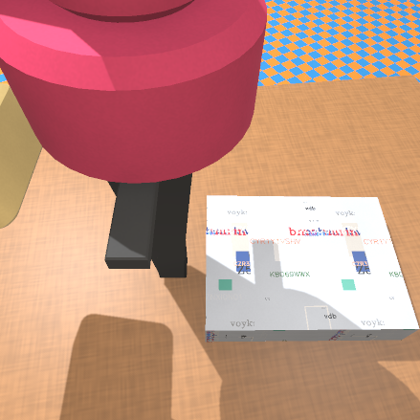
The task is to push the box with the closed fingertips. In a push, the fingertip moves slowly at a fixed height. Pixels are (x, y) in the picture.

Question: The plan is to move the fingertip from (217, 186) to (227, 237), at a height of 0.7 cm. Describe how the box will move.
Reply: It slides, and turns counterclockwise by about 20° (seen from above).
